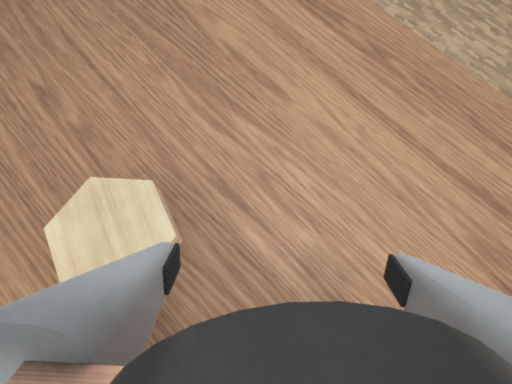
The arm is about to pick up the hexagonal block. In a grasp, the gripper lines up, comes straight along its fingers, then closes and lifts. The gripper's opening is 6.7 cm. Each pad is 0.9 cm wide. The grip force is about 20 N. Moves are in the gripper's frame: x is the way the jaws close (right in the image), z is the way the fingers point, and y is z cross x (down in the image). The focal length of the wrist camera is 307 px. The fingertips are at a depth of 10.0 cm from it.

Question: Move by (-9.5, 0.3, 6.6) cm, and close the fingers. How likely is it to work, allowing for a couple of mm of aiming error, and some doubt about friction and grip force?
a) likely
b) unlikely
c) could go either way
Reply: b

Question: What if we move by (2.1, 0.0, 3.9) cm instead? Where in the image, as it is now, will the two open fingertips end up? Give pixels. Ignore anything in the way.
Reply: (248, 209) and (398, 217)

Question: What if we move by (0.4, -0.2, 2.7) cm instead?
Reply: (205, 216) and (370, 224)

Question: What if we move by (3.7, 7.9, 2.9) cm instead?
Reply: (274, 362) and (407, 369)

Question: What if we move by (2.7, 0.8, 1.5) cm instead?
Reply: (260, 255) and (436, 264)

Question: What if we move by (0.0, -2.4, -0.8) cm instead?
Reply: (169, 195) and (413, 208)

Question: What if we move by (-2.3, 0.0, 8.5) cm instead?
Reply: (177, 174) and (291, 180)

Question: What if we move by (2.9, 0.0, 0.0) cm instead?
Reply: (269, 259) and (474, 270)

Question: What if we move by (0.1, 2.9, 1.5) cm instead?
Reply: (193, 297) and (359, 305)
